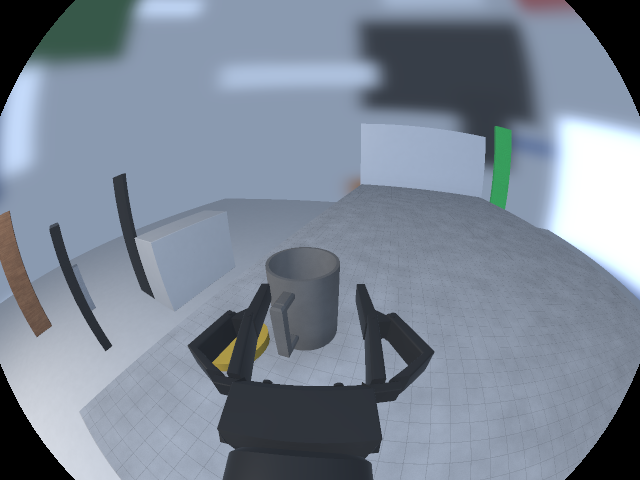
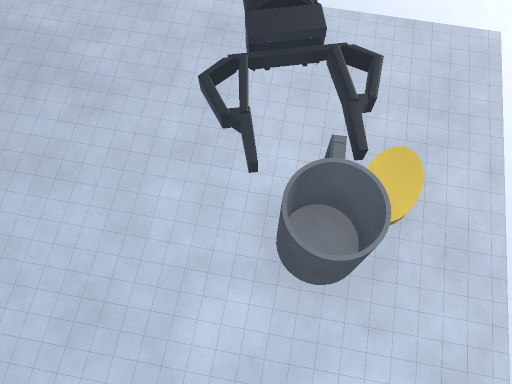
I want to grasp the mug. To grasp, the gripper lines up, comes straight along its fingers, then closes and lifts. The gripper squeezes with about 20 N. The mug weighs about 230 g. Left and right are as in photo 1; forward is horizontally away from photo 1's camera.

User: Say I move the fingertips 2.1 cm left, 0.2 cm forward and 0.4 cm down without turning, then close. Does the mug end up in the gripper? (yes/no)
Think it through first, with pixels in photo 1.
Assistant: Open fingertips: [250, 292] and [332, 294]
Their height above the table: 8.3 cm
Way in: clear.
The fingers overlap it by 2.5 cm from their tips.
Width at the pads: 1.6 cm
Once gripped, the pads press on it head-on.
Weight: about 230 g
Center of mass: [302, 305]
The pads can hold that.
Answer: yes
